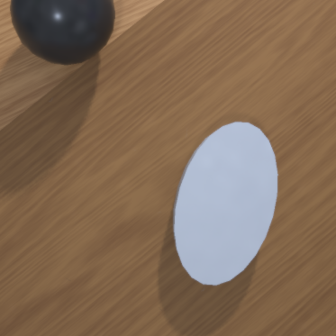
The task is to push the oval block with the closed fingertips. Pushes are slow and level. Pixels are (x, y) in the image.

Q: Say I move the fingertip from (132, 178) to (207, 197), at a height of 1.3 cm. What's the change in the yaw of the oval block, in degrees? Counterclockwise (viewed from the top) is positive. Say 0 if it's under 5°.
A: 0
